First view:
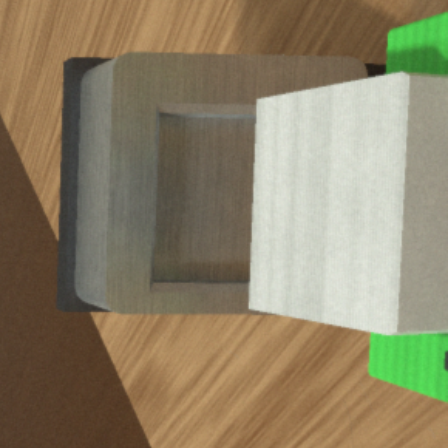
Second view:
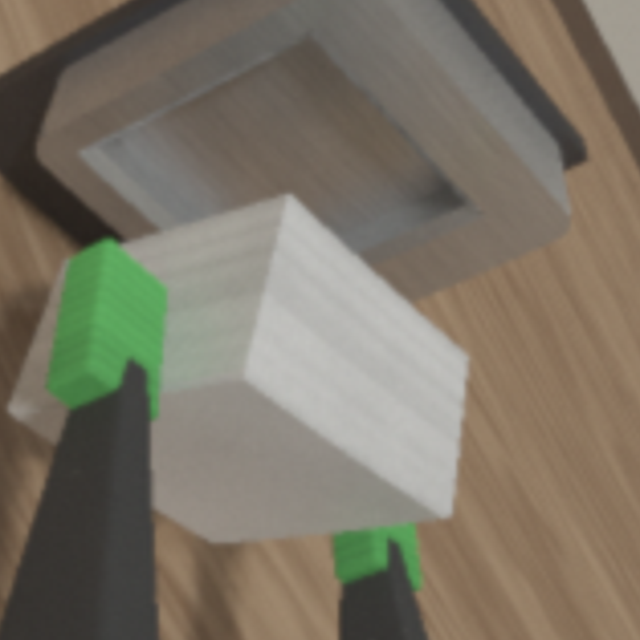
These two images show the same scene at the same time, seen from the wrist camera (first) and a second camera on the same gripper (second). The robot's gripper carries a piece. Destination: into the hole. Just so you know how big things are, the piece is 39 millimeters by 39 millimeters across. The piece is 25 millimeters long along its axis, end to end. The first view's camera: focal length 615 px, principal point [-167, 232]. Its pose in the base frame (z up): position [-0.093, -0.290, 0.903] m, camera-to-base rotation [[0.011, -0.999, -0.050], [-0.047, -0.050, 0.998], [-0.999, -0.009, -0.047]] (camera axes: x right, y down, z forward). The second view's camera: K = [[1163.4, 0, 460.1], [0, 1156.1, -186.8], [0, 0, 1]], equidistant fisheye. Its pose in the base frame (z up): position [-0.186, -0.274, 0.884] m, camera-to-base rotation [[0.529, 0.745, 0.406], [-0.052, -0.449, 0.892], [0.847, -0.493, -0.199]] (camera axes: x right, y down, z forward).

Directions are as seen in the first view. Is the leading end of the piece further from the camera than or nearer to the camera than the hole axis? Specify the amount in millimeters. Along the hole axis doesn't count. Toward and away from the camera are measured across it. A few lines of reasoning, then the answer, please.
The first view: leading end at [333, 205], hole at [244, 199]
The second view: leading end at [265, 309], hole at [282, 188]
Let g be the gap along the axis, d the offset away from the first view's camera, and s the offset downward in the first view
s ≈ 1.3 mm
In the first view it looks 14.4 mm out along the axis: 0.59 g + 0.8 d - 0.01 s = 14.4
In the second view it looks -0.8 mm across the axis (right is positive): -0.75 d - 0.66 s = -0.8
Solving: g = 24.5 mm, d = -0.1 mm
Answer: 0.1 mm nearer
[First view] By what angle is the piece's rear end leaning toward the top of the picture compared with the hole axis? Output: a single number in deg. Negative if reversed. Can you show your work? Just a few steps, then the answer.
Leading end at [333, 205]
10 mm back along its center line: [390, 205]
If it were straight, that would be at [382, 206]
The difference has a component of 0.3 px toward the top of the picture
At about 5.63 px/mm, that's 0.3 / 5.63 = 0.1 mm
Its rear end leans asin(0.1 / 10) = 1° that way, so its leading end points toward the bottom of the picture
Answer: +1
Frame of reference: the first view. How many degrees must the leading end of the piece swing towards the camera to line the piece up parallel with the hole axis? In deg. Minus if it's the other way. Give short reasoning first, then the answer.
Leading end at [333, 205]
10 mm back along its center line: [390, 205]
If it were straight, that would be at [382, 206]
The difference has a component of 9.1 px further from the camera
At about 5.38 px/mm, that's 9.1 / 5.38 = 1.7 mm
Its rear end leans asin(1.7 / 10) = 10° that way, so its leading end points nearer to the camera
Answer: -10
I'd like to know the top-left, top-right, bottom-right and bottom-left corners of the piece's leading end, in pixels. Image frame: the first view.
[256, 103], [414, 111], [404, 300], [248, 305]
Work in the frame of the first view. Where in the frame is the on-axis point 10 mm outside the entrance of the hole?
[277, 199]
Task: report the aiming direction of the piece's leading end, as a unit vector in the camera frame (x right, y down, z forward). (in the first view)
[-0.21, -0.04, 0.98]
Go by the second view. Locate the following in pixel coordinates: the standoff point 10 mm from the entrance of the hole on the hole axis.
[277, 237]
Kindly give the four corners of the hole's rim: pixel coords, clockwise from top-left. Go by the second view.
[95, 156], [310, 45], [467, 213], [260, 303]
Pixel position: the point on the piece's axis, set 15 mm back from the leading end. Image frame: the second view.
[242, 404]
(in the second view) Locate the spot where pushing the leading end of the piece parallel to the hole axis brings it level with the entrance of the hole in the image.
[277, 183]
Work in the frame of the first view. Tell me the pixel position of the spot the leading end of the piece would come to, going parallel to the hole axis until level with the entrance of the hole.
[244, 205]
